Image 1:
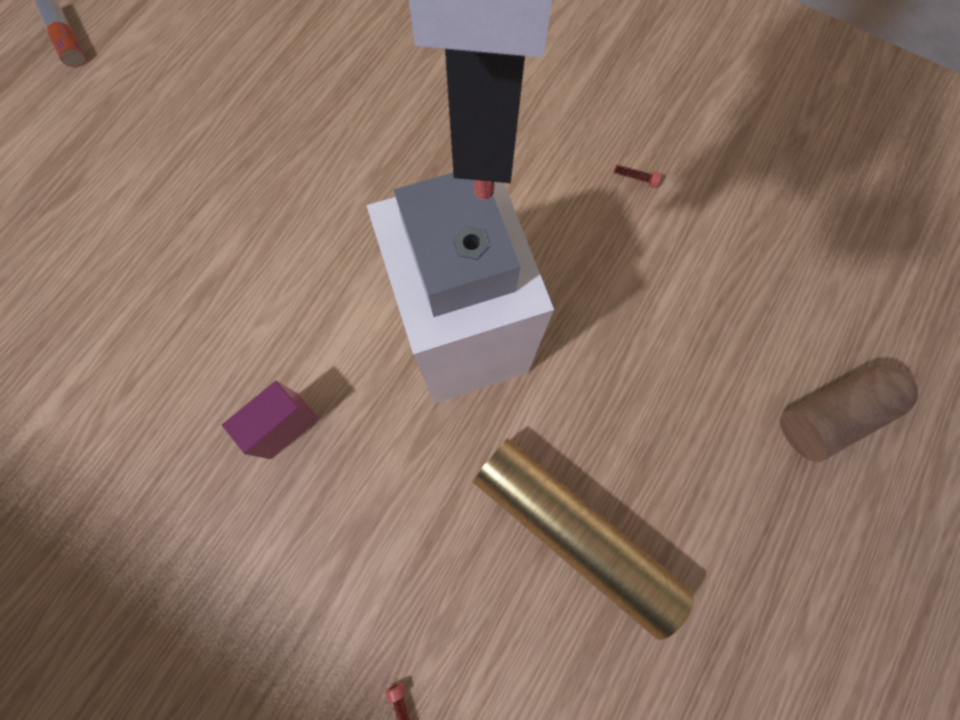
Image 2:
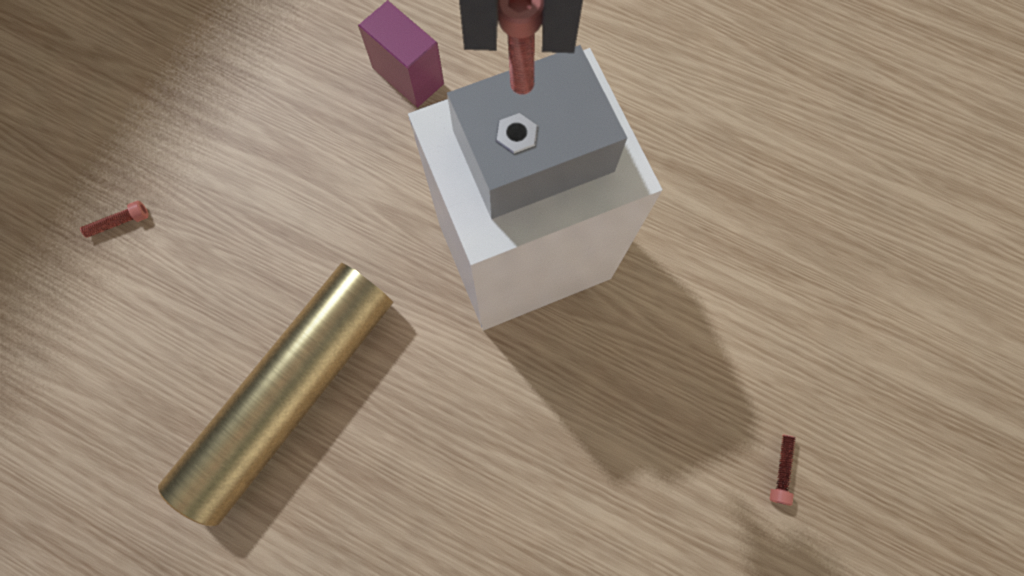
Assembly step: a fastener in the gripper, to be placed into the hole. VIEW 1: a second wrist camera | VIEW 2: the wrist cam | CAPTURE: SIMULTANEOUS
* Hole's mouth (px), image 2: x=516, y=132
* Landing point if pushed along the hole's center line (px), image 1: x=482, y=240
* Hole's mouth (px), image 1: x=471, y=241
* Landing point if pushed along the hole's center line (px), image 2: x=519, y=144
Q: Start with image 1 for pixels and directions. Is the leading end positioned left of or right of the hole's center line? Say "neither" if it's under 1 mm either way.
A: Right
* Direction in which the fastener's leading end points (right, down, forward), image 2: [0.03, 0.25, 0.97]
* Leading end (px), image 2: x=522, y=84
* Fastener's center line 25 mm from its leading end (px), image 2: x=520, y=16
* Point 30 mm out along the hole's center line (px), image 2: x=518, y=71
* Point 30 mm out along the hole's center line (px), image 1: x=470, y=194
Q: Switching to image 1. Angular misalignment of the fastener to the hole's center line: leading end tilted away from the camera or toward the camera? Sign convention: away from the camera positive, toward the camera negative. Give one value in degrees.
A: 2
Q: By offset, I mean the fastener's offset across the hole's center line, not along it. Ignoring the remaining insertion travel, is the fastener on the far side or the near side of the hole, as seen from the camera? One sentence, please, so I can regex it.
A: It is on the far side.
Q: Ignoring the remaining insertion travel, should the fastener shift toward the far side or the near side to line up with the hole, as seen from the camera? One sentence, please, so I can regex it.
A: It should shift toward the near side.
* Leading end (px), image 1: x=484, y=191
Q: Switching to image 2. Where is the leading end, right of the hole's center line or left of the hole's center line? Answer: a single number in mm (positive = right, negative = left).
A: 1
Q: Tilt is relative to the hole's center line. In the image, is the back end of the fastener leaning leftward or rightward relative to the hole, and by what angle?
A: Leftward, 2°
